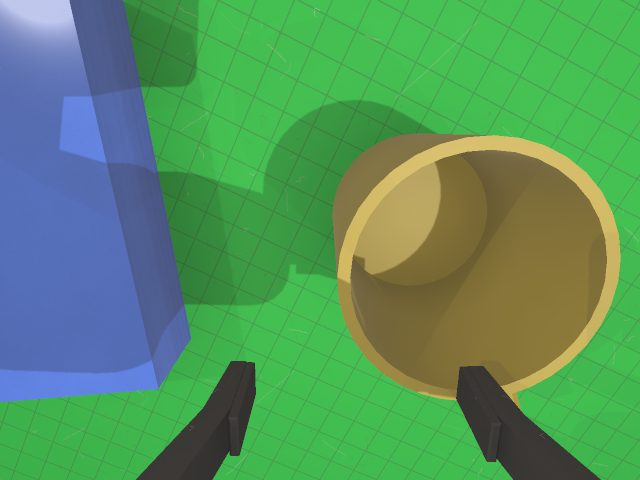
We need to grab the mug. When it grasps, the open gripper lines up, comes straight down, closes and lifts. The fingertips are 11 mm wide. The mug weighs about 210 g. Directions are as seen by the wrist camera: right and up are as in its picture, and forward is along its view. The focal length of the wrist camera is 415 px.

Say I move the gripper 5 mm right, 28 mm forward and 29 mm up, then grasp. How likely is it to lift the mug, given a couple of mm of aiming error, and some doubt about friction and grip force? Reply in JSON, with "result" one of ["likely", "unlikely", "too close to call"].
{"result": "likely"}
